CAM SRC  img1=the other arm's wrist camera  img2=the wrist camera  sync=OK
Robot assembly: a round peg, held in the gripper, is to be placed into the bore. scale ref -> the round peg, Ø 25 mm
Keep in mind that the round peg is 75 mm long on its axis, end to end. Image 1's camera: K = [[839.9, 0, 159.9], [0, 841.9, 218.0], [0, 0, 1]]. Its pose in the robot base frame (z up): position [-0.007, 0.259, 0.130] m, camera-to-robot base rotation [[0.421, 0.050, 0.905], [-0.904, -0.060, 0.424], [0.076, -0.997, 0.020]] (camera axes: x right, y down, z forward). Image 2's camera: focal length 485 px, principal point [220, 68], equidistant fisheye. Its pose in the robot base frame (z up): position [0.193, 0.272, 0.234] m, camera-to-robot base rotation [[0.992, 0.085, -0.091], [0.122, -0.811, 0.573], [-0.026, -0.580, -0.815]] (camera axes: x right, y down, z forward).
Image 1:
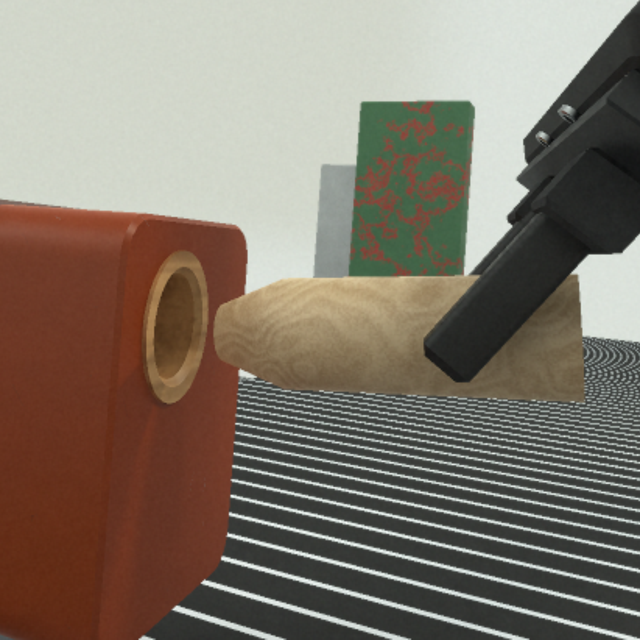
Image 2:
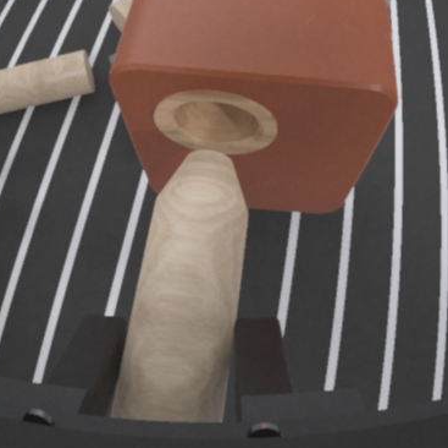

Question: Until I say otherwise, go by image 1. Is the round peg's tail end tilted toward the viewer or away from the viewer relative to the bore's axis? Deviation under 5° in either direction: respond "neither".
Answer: neither
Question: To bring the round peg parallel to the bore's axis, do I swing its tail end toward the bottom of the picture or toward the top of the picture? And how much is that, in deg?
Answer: 5.8° down
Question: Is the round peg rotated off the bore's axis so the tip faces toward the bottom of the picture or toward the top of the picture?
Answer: Down
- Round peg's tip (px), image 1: [223, 332]
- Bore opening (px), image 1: [179, 326]
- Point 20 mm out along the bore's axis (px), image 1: [258, 336]
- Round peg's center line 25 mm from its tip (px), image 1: [329, 334]
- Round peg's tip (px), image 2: [209, 162]
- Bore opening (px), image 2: [214, 127]
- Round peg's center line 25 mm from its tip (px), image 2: [196, 244]
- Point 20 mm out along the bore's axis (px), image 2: [205, 190]
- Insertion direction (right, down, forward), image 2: [0.12, -0.81, 0.57]
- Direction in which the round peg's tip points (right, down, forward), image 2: [0.13, -0.75, 0.65]
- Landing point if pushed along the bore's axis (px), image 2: [214, 127]
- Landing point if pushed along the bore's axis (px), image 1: [179, 326]
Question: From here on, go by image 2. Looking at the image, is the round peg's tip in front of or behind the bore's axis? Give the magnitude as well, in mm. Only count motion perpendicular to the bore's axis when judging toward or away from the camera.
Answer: 0.1 mm behind
